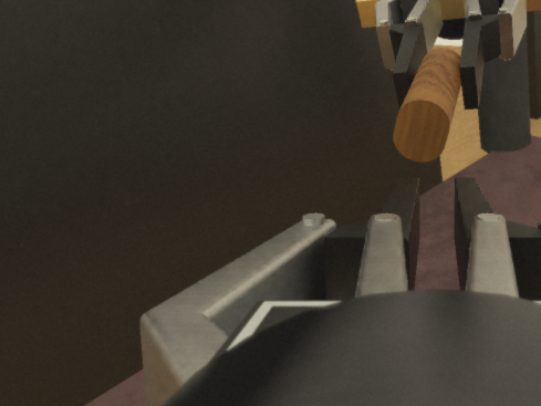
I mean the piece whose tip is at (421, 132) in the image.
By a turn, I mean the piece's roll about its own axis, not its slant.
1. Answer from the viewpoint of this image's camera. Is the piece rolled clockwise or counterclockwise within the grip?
clockwise
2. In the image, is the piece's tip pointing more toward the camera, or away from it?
toward
